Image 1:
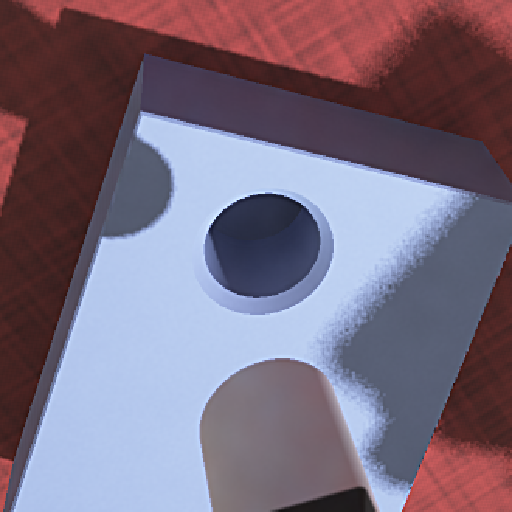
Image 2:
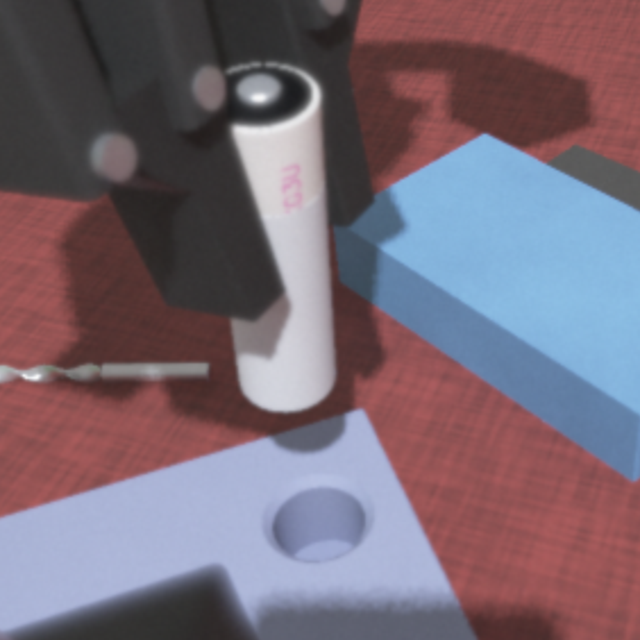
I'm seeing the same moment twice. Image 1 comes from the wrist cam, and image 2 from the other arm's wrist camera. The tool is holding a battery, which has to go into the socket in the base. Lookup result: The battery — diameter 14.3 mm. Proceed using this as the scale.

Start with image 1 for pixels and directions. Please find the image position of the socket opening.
(263, 252)
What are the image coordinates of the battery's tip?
(268, 417)
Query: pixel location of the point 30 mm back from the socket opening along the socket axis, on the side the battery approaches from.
(290, 410)
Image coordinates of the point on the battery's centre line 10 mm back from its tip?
(289, 491)
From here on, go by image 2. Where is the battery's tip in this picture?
(287, 376)
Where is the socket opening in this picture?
(318, 516)
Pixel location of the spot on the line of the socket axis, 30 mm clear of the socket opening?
(297, 387)
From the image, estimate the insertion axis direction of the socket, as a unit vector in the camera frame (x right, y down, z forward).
[0.06, 0.76, 0.65]
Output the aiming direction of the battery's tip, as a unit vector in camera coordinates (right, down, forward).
[0.00, 0.71, 0.71]
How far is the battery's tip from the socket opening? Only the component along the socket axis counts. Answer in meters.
0.0305 m
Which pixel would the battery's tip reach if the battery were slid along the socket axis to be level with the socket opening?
(310, 508)
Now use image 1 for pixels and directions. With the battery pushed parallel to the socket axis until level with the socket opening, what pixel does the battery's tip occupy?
(246, 254)
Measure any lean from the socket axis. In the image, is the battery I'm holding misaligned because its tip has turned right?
No
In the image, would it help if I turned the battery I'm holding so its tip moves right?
Yes
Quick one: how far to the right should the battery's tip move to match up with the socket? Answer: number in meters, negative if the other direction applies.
+0.0023
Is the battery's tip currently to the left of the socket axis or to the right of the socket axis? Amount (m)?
0.0023 m left
